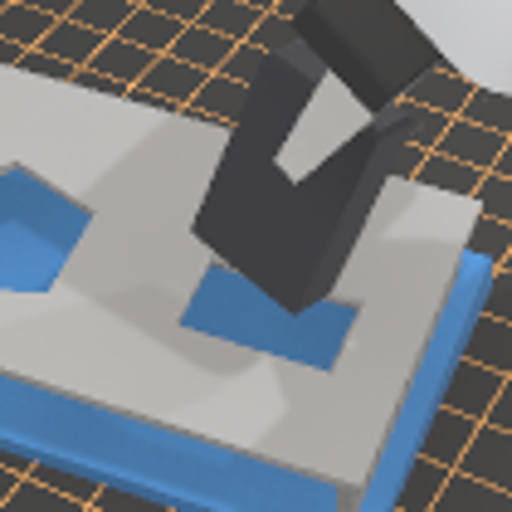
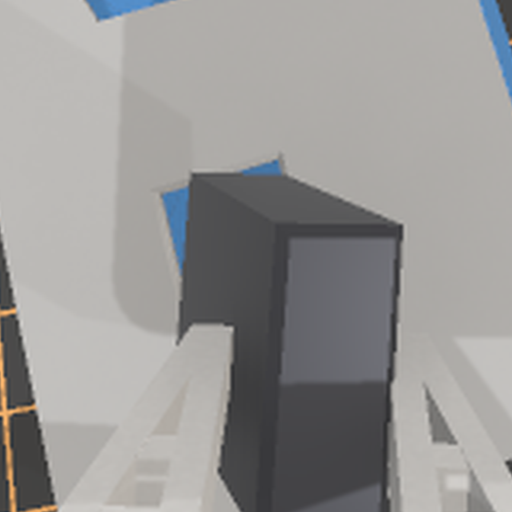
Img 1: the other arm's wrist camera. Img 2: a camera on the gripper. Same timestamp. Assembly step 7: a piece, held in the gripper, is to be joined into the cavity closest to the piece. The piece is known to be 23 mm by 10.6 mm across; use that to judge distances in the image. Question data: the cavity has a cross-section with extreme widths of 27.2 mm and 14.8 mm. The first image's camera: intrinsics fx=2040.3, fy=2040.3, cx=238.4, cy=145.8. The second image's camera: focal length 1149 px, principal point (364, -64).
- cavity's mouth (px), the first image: (267, 312)
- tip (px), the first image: (258, 266)
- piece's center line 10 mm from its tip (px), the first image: (279, 221)
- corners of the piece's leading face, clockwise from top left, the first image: (195, 237), (227, 220), (321, 296), (291, 314)
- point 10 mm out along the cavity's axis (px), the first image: (267, 274)
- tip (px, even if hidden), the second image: (228, 280)
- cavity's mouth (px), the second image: (246, 289)
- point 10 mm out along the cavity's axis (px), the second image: (234, 294)
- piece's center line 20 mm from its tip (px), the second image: (274, 323)
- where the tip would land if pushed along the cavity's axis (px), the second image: (243, 276)
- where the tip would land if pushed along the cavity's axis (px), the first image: (259, 309)
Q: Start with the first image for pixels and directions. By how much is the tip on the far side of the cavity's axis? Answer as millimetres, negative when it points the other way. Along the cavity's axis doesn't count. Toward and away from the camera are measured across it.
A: 0.6
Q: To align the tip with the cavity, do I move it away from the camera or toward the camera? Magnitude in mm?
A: 0.6 mm toward
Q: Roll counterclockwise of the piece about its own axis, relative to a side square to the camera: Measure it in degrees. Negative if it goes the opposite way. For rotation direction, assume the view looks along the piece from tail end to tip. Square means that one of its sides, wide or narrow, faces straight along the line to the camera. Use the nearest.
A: -23.3
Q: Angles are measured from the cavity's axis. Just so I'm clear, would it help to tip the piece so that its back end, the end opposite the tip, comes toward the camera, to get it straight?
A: Yes
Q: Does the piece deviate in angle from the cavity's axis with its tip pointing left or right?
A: left
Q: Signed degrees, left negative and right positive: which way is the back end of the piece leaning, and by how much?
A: +20.0°
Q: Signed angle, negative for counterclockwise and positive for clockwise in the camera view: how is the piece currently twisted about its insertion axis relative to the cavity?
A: 18.8°
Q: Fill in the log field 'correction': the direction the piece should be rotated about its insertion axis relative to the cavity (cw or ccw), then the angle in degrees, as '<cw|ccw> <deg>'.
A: ccw 18.8
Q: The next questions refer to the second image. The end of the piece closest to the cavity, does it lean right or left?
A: It leans left.
